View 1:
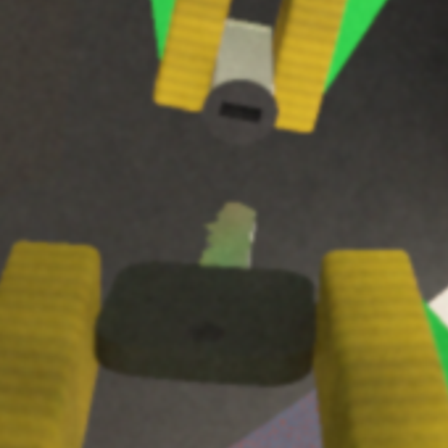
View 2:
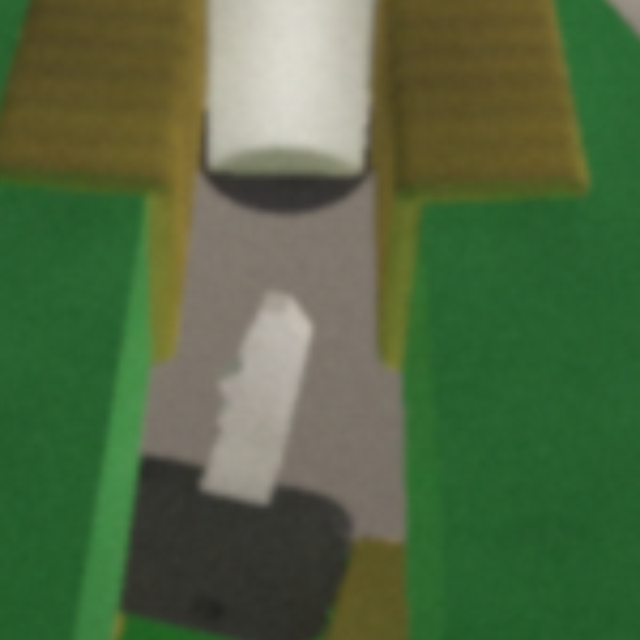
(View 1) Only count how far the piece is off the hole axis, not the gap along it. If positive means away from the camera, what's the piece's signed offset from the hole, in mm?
+1.4 mm

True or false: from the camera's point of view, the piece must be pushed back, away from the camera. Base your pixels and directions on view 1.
False

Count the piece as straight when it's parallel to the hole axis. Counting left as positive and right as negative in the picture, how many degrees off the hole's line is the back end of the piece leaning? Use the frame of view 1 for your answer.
3°

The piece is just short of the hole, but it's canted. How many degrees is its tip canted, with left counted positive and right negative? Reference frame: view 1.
-3°

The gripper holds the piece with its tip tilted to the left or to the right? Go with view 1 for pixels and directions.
The tip is tilted to the right.

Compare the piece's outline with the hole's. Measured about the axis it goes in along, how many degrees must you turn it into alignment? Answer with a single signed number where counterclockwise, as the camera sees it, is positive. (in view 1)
-11 degrees

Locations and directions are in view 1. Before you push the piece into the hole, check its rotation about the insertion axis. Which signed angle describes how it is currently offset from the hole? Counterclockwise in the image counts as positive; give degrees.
+11°

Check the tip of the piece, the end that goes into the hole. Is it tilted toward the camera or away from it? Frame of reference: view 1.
Away from it

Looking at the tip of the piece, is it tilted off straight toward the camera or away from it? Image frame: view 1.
Away

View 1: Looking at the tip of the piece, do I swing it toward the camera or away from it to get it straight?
Toward
